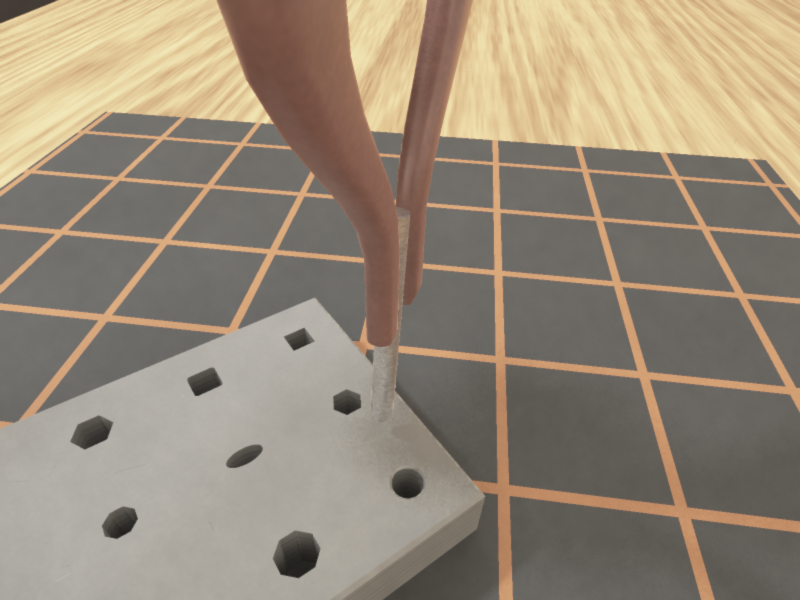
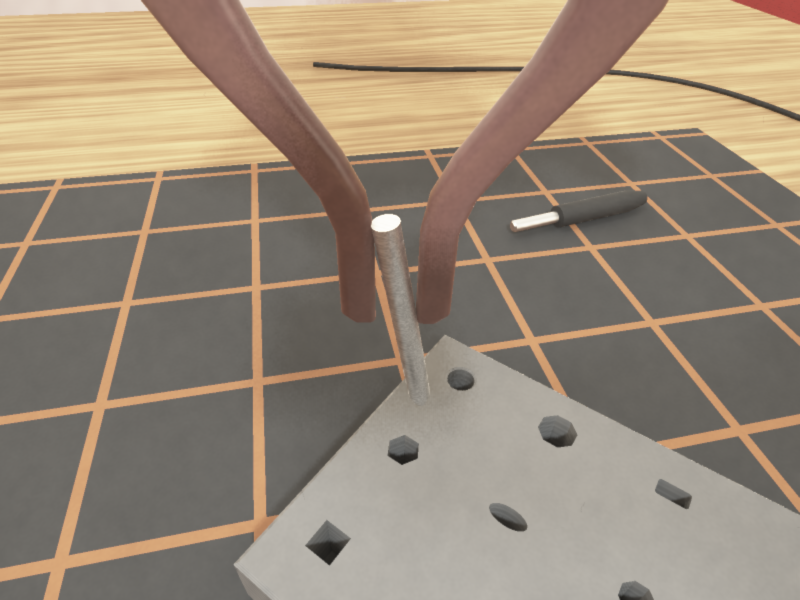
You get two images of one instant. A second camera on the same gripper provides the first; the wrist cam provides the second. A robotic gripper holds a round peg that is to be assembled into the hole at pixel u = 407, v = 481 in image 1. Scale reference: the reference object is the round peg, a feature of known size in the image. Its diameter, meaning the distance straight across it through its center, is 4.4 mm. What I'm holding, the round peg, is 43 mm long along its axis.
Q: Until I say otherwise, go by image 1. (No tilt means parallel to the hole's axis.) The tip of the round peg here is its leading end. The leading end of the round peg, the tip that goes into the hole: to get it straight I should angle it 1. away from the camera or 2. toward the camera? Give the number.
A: 1
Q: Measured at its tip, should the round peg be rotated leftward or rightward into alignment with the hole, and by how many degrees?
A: Rightward, 2.8°
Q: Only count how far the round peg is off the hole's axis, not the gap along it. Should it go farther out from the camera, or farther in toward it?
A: Farther in toward the camera, 11.5 mm.
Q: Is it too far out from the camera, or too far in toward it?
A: Too far out from the camera, 11.5 mm.
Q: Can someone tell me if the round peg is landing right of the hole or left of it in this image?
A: It's landing left of it.
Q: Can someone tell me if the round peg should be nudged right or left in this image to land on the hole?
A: It should be nudged right.
